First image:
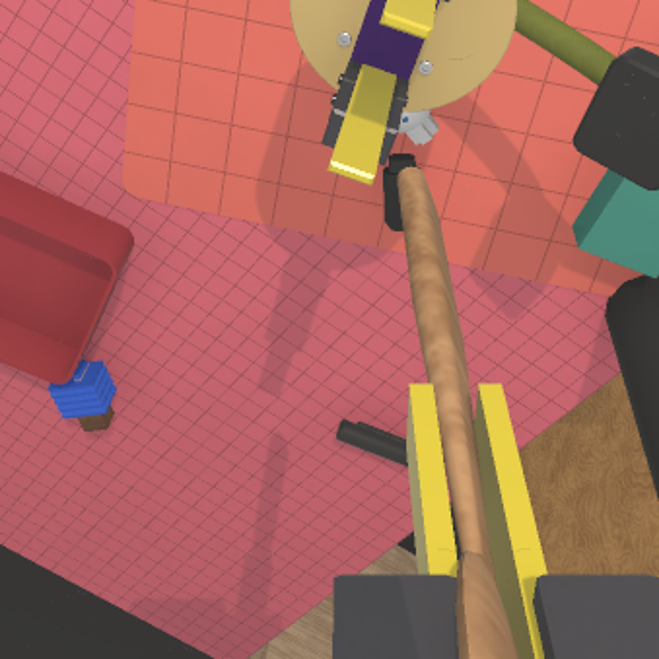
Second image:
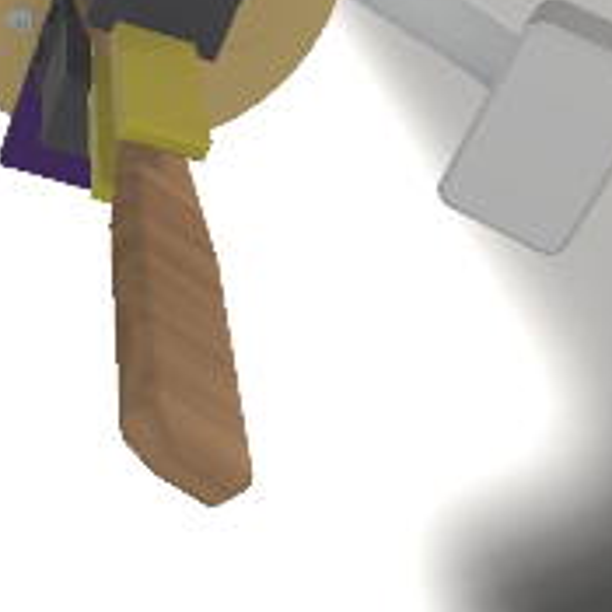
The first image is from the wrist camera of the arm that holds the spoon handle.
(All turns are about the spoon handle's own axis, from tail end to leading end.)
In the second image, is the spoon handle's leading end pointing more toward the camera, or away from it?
Toward
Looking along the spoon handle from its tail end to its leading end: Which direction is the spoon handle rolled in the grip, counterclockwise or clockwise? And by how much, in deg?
19 deg counterclockwise
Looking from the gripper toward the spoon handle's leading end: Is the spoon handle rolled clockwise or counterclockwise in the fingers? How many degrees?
19 deg counterclockwise
